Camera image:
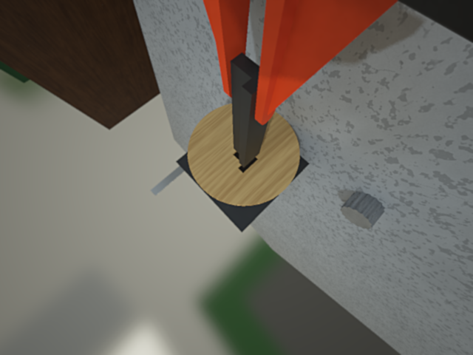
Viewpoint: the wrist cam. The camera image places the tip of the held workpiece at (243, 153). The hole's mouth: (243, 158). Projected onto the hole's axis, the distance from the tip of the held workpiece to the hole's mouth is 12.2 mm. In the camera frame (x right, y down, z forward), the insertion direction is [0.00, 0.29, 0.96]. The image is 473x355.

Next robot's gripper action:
It's lined up and straight, so slide it straight in.
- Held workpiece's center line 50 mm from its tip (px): (247, 119)
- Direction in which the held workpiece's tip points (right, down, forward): [0.00, 0.30, 0.96]
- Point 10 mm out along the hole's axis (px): (243, 154)
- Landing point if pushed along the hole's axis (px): (243, 158)
